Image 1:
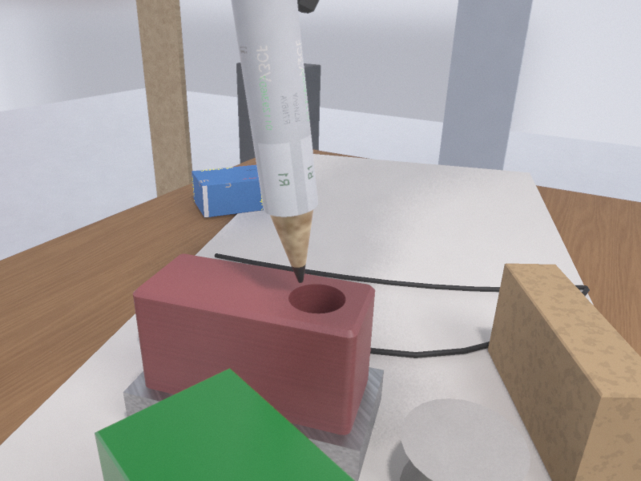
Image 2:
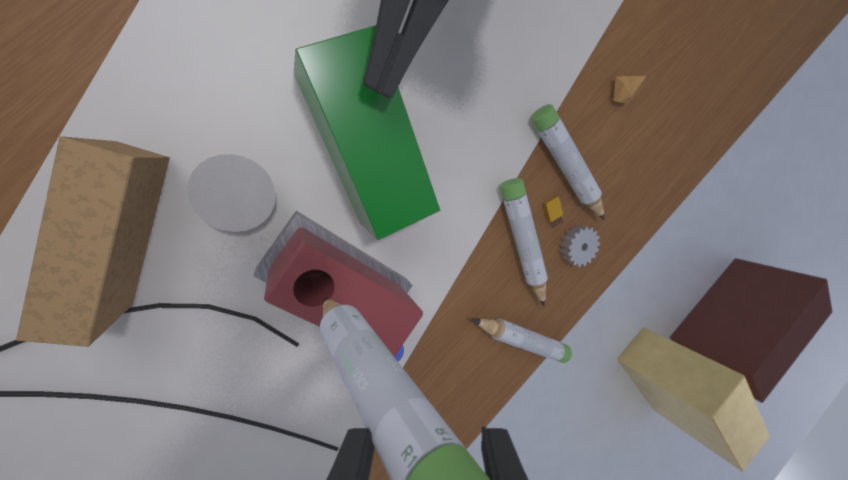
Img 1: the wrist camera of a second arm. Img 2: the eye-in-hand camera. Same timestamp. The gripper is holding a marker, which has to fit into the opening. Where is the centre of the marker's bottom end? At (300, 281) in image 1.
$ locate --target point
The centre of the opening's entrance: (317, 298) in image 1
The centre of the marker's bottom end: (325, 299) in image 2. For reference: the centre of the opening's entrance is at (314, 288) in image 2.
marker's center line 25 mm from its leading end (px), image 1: (292, 214)
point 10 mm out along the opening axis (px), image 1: (317, 272)
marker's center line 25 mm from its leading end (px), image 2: (339, 321)
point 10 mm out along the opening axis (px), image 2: (315, 296)
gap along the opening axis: 4.8 mm
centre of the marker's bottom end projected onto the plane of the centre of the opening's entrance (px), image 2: (324, 295)
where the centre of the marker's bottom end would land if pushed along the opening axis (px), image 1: (300, 293)
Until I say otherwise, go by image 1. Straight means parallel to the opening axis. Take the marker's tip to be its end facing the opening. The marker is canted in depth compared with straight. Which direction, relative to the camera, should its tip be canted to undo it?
Toward the camera
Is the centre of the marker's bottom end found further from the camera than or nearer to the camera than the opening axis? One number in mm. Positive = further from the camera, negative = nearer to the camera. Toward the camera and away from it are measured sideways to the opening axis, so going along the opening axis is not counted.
2.7
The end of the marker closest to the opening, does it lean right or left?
It leans right.
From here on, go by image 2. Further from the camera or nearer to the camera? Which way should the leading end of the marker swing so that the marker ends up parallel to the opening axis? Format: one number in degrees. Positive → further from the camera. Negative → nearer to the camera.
2
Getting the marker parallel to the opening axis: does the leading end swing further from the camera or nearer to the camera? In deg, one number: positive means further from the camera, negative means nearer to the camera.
2
